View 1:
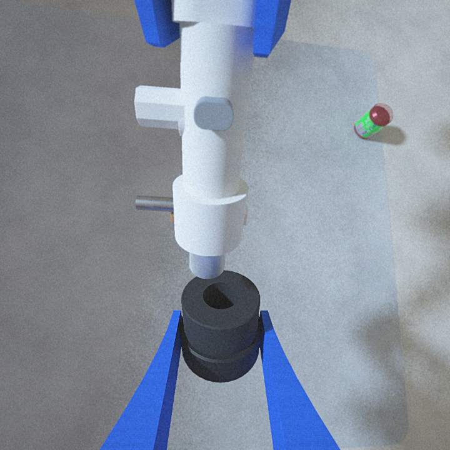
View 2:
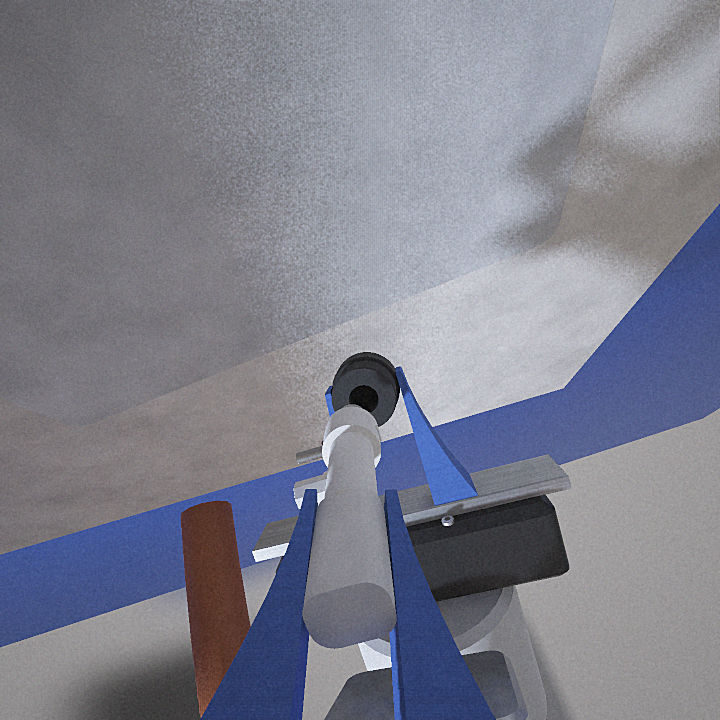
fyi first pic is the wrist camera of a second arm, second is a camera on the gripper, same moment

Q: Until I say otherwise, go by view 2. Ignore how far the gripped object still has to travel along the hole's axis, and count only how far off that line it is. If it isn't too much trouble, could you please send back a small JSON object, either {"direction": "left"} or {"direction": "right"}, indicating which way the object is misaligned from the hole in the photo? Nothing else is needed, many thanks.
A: {"direction": "left"}

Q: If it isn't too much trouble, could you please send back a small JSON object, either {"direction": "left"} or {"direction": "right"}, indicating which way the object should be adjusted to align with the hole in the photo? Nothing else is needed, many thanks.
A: {"direction": "right"}

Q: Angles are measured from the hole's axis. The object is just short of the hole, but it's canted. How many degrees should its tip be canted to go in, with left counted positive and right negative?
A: -5.6°

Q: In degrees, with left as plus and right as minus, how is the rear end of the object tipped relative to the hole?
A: -5.6°

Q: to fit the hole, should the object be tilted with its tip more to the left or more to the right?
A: right

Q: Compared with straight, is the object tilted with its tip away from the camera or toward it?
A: It's tilted with its tip toward the camera.

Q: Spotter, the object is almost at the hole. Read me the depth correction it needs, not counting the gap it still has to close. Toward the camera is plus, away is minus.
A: +3.2 mm

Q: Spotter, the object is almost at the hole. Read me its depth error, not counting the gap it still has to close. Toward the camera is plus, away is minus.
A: -3.2 mm
